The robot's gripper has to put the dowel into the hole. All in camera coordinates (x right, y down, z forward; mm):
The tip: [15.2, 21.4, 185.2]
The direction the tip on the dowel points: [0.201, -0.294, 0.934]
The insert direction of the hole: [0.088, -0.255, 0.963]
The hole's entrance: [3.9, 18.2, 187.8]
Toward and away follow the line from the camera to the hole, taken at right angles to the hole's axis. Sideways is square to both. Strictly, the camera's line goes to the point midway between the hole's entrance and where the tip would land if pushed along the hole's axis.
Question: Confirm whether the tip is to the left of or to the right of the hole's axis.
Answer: right
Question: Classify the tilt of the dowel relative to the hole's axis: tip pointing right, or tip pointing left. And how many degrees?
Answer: right, 6°
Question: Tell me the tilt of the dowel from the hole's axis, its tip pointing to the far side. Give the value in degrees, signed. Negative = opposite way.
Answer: -3
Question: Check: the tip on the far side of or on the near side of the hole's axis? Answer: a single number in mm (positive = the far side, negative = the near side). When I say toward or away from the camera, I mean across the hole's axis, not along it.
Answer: +1.5
